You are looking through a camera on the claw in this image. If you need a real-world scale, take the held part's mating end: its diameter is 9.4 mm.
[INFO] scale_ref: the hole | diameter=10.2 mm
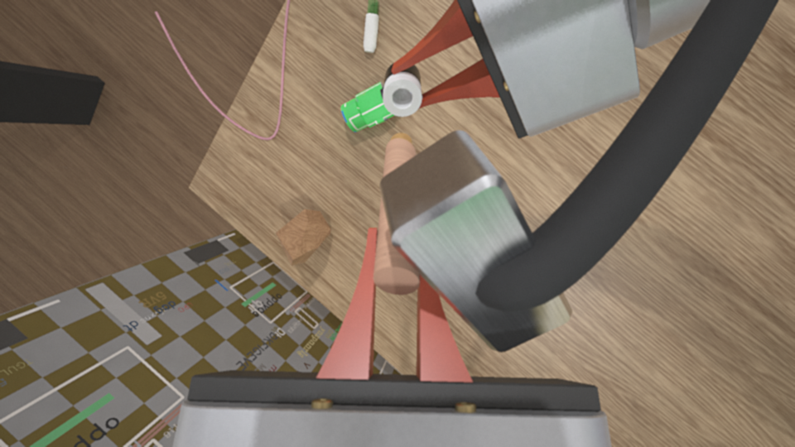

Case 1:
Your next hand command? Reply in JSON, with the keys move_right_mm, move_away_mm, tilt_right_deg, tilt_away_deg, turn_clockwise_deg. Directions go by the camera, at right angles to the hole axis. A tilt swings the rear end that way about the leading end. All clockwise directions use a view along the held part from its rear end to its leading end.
{"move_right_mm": 0.1, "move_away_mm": 0.3, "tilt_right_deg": 0, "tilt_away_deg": 0, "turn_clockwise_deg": 0}
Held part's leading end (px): (401, 141)
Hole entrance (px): (402, 98)
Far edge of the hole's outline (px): (402, 108)
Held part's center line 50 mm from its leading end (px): (398, 227)
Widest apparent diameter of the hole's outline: 20 px
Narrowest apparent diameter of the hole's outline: 19 px
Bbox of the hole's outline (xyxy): [392, 89, 412, 108]
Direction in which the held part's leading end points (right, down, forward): [0.03, -0.73, 0.69]
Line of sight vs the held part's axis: 33°
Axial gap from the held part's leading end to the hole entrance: 39.2 mm
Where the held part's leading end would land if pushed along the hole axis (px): (402, 98)
